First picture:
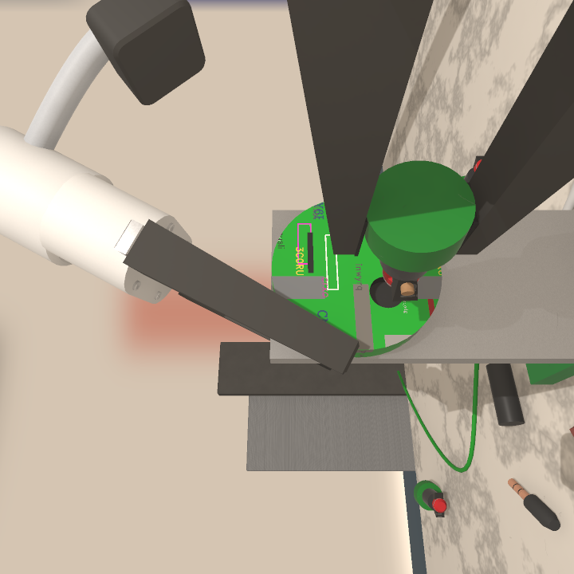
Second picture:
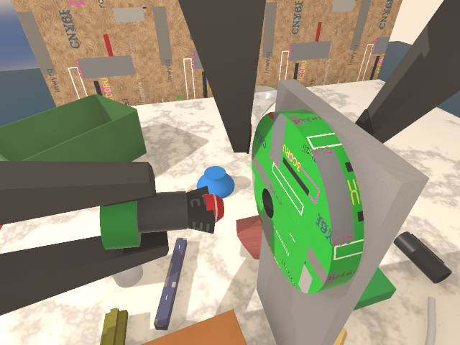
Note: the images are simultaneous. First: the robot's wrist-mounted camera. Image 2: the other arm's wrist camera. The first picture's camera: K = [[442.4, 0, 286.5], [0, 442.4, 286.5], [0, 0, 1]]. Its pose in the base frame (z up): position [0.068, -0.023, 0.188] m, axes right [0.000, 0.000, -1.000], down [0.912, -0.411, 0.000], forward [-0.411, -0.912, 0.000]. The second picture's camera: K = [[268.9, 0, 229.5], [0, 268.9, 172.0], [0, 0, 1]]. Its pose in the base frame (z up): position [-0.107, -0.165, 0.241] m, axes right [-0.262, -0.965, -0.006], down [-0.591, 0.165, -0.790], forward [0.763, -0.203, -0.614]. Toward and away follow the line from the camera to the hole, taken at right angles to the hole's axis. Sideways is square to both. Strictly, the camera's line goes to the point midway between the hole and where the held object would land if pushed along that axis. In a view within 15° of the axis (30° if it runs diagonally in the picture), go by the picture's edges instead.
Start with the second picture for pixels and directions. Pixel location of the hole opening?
[267, 203]
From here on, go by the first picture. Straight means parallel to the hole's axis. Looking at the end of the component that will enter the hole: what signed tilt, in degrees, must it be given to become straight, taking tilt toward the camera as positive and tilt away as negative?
6°
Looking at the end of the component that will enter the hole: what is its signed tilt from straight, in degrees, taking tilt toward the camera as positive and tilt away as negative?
-6°
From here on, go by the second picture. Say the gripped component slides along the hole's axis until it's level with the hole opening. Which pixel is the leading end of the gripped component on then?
[265, 199]
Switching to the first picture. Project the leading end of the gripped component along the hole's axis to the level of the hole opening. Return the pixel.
[388, 298]
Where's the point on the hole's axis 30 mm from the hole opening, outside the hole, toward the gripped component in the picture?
[402, 261]
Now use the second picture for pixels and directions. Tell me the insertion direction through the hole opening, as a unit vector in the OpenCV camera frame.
[0.97, -0.17, 0.20]
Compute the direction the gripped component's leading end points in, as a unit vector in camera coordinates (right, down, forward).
[0.97, -0.03, 0.25]
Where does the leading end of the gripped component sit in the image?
[222, 207]
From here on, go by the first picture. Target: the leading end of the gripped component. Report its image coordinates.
[400, 276]
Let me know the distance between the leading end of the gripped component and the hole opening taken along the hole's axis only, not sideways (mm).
23.8
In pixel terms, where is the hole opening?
[386, 292]
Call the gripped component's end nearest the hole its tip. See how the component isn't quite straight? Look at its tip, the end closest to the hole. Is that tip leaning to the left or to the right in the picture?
Right
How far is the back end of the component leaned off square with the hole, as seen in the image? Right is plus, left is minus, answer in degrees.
-5°
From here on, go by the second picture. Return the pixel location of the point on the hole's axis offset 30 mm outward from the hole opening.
[211, 214]
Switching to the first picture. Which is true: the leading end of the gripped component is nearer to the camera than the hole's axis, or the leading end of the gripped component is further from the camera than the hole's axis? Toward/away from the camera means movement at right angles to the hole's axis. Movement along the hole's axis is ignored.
Nearer
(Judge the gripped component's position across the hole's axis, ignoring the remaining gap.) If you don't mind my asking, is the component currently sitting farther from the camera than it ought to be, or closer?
closer
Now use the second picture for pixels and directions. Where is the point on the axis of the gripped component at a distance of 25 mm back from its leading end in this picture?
[172, 210]
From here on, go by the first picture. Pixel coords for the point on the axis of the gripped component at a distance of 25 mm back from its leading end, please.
[407, 249]
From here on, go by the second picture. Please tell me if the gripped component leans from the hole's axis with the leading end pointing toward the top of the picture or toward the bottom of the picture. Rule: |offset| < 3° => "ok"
Down
